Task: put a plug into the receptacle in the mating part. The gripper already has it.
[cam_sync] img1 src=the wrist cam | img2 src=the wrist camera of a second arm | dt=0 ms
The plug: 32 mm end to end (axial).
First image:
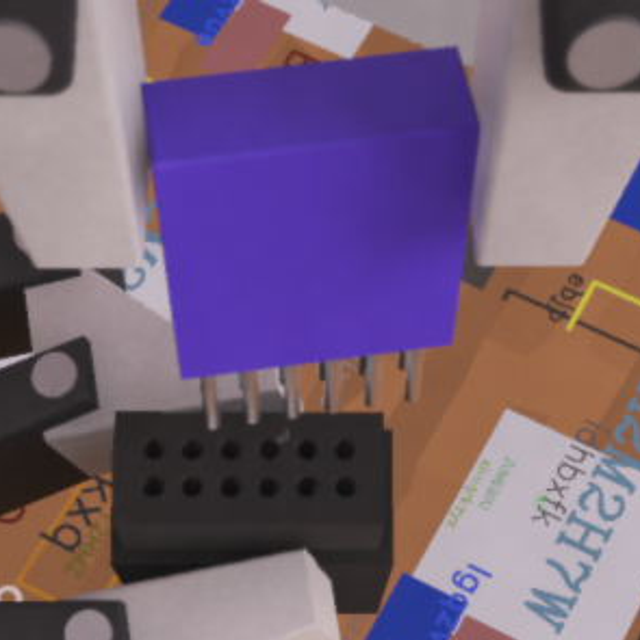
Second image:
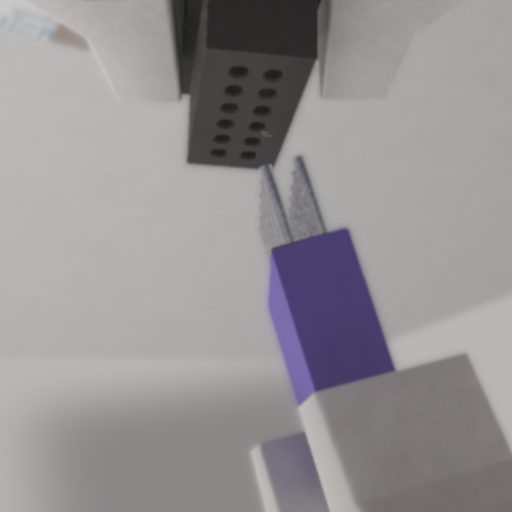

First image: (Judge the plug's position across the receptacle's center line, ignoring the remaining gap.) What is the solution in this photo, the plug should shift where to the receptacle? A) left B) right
A
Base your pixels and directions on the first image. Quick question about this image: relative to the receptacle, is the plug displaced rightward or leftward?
It's displaced rightward.
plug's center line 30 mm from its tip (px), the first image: (308, 128)
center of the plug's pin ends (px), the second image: (279, 195)
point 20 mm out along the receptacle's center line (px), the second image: (239, 294)
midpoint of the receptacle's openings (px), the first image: (248, 467)
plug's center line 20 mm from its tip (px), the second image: (332, 361)
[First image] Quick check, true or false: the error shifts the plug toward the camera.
False
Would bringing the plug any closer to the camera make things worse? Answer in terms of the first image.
No
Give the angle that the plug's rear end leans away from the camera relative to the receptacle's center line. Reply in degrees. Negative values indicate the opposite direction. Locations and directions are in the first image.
18
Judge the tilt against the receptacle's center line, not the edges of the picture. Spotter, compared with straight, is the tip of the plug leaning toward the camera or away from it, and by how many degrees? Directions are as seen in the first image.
Toward the camera, 18°
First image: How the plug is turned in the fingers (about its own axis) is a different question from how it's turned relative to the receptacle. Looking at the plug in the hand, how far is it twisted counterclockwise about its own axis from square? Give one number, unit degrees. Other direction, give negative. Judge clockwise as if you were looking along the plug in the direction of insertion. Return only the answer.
9
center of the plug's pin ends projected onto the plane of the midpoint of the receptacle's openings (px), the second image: (279, 145)
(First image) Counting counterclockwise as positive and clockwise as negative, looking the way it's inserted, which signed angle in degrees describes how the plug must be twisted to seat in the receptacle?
-9°
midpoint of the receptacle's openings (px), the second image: (244, 117)
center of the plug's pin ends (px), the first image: (309, 393)
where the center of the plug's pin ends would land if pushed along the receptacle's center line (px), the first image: (308, 415)
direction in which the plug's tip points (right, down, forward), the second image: [-0.28, -0.94, 0.22]
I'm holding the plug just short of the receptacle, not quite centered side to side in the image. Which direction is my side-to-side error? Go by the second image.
Rightward.
